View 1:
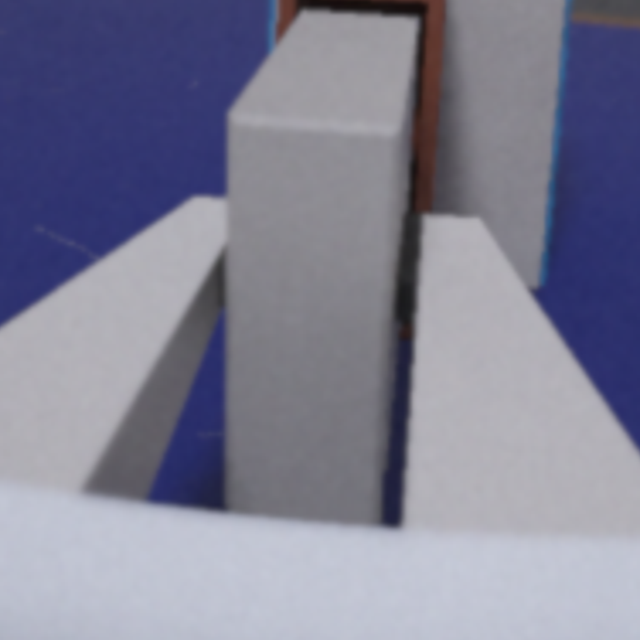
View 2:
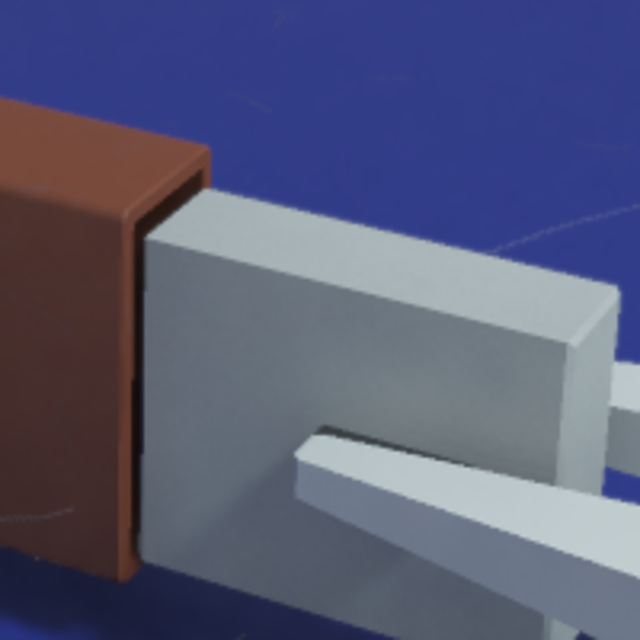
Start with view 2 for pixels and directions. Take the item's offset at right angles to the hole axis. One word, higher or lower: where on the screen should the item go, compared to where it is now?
higher
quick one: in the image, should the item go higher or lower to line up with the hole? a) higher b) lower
a
